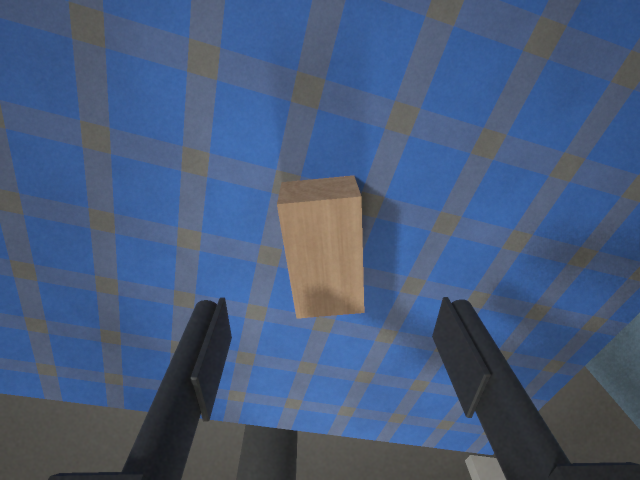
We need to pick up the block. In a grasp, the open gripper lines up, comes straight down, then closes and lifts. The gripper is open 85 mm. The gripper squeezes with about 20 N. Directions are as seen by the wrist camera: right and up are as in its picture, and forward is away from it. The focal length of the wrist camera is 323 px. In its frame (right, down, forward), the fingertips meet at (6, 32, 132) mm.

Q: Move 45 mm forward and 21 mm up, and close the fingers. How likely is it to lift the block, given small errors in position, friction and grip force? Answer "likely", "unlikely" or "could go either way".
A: likely
